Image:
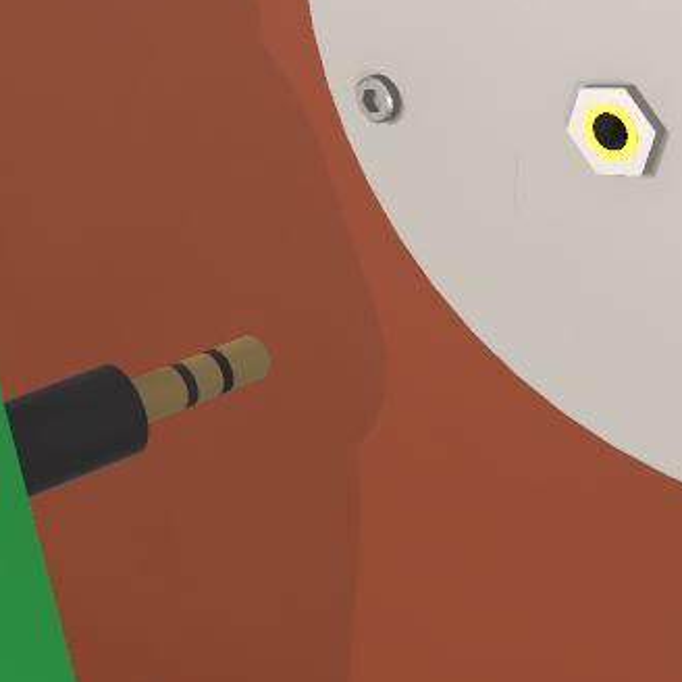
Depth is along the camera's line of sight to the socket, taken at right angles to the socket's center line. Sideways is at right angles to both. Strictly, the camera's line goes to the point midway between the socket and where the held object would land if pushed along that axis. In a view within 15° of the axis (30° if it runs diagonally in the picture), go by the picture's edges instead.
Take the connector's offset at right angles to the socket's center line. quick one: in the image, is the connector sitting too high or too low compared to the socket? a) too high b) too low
b

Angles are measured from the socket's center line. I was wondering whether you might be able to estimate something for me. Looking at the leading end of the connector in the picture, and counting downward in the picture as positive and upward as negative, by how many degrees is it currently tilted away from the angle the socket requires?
+2.9°

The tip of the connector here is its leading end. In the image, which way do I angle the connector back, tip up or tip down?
Tip up

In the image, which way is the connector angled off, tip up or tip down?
Tip down
